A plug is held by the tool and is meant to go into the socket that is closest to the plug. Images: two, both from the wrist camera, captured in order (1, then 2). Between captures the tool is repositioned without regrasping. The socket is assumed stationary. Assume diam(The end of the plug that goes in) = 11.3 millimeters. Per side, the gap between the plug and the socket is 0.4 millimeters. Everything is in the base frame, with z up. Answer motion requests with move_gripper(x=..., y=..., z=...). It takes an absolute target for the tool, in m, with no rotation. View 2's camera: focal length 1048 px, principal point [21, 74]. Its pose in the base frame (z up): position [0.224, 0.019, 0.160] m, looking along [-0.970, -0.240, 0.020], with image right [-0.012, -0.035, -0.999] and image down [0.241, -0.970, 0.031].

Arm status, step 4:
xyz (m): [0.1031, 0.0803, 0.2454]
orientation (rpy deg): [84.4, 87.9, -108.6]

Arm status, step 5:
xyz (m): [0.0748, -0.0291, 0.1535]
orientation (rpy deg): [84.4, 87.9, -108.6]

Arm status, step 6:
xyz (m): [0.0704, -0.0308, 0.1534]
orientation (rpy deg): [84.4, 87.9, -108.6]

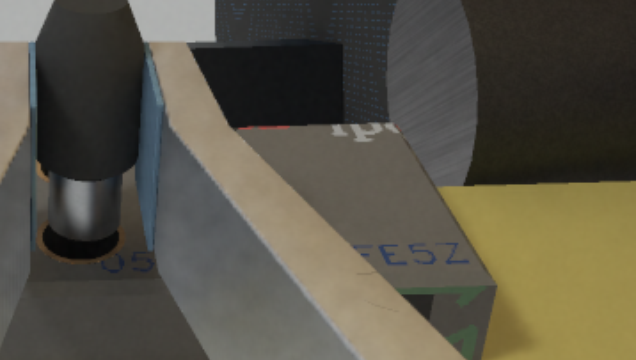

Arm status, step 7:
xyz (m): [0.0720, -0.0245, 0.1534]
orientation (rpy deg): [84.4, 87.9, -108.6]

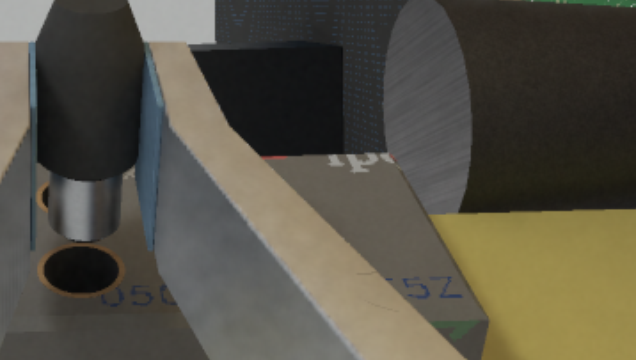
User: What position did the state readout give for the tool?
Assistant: [0.0720, -0.0245, 0.1534]

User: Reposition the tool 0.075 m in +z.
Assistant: move_gripper(x=0.0720, y=-0.0245, z=0.2284)

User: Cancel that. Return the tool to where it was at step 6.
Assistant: move_gripper(x=0.0704, y=-0.0308, z=0.1534)
